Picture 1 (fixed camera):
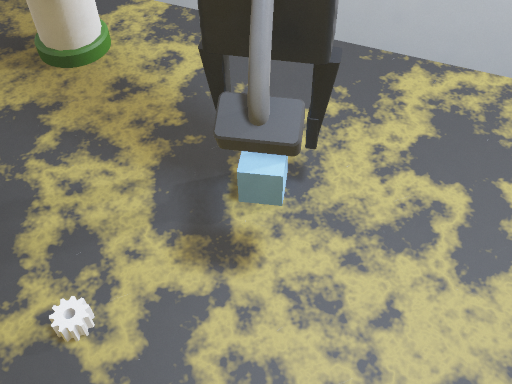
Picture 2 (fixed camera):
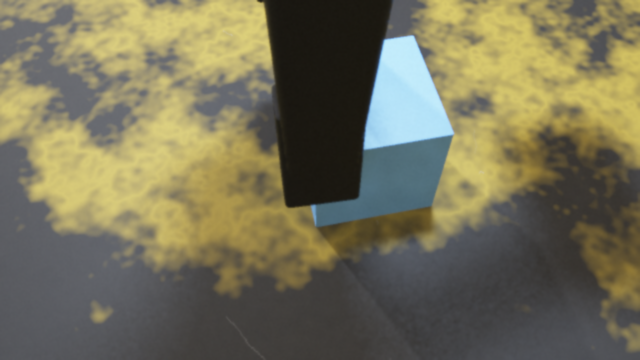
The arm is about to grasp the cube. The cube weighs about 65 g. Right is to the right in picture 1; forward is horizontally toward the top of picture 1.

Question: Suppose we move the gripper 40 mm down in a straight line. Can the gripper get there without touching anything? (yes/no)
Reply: yes
